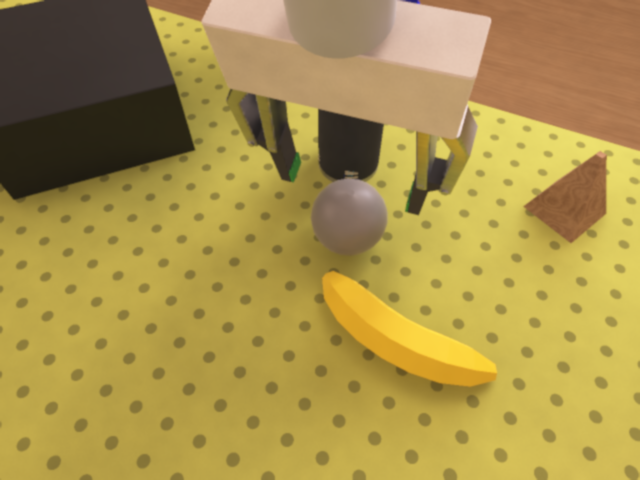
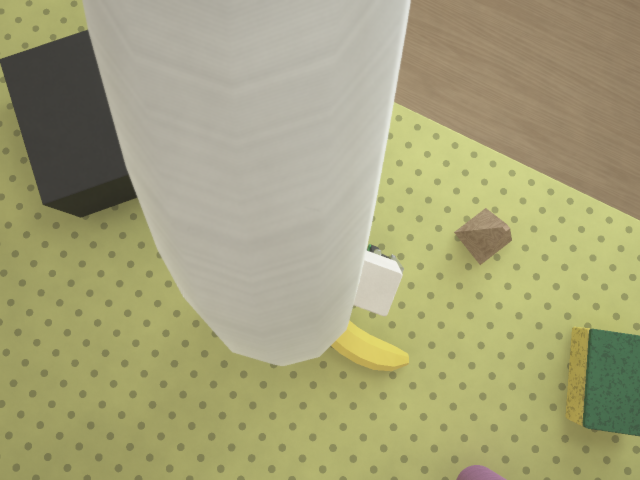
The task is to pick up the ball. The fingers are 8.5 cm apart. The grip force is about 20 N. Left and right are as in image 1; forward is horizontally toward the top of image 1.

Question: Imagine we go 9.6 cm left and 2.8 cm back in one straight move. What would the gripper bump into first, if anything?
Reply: The ball
